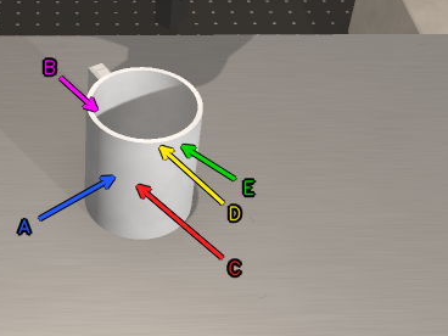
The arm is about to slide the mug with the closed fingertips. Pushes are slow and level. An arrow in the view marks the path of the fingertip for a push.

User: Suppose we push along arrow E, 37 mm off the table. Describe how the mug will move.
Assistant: It slides, and turns counterclockwise by about 10° (seen from above).
